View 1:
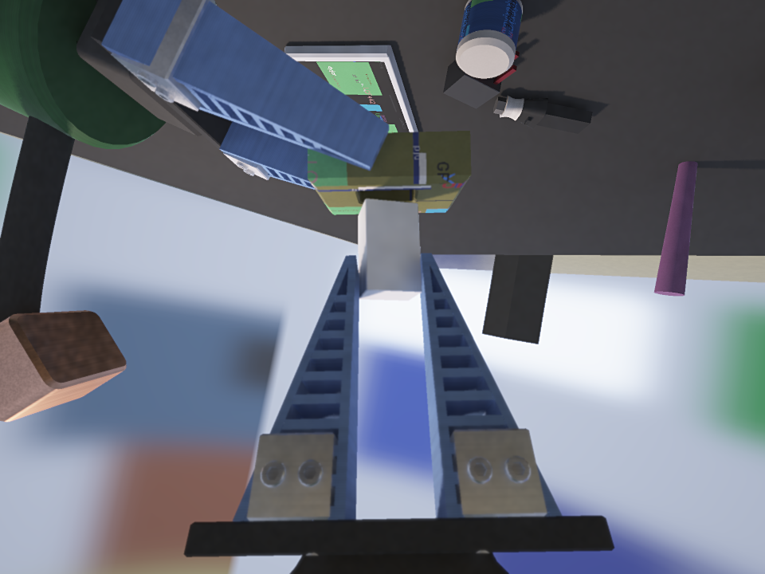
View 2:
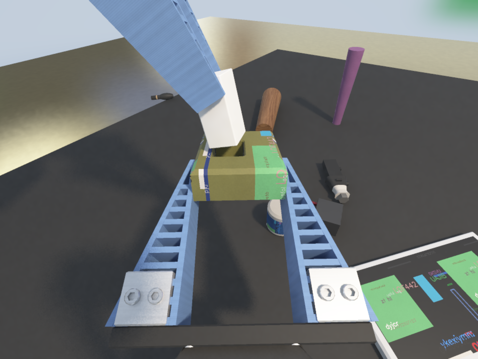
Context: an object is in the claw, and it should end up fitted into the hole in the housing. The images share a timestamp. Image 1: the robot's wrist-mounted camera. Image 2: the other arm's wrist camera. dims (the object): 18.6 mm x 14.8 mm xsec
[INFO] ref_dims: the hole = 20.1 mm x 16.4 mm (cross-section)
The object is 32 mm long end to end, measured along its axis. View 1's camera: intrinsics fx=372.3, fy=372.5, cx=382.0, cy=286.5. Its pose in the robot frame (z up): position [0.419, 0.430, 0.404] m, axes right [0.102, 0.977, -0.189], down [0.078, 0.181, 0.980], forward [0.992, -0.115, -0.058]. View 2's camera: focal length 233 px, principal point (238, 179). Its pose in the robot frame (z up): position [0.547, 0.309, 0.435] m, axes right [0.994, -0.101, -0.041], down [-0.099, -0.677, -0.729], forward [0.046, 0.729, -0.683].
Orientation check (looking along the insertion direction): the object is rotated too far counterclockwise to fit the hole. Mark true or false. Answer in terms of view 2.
False
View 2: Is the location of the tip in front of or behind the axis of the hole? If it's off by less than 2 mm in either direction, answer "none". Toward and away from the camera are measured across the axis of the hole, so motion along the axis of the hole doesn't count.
none
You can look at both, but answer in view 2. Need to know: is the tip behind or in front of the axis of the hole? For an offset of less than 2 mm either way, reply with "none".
none
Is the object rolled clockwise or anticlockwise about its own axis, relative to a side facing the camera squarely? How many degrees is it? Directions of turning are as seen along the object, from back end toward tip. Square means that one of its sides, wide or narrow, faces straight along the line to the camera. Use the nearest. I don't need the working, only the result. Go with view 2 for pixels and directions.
clockwise, 22 deg
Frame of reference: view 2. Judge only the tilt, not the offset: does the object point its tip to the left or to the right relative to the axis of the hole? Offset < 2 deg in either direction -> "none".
right
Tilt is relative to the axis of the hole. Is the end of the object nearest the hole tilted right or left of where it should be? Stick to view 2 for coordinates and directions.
right
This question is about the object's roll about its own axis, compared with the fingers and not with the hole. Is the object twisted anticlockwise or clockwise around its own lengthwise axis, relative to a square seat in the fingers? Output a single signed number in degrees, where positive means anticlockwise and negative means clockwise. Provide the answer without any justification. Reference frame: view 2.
-15
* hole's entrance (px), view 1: (387, 197)
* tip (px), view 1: (387, 209)
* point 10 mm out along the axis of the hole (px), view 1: (387, 225)
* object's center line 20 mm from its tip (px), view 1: (388, 263)
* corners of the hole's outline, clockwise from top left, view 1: (356, 191), (416, 190), (413, 202), (360, 203)
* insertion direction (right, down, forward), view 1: [-0.02, -1.00, 0.04]
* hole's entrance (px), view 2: (228, 147)
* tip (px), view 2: (228, 139)
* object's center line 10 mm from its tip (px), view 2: (223, 121)
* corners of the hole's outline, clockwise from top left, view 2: (214, 140), (243, 140), (244, 155), (211, 156)
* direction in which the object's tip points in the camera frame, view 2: [0.22, 0.84, 0.50]
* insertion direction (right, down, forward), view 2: [0.02, 0.85, 0.52]
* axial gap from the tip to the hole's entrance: 4.5 mm
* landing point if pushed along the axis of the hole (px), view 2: (228, 147)
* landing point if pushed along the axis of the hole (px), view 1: (386, 197)
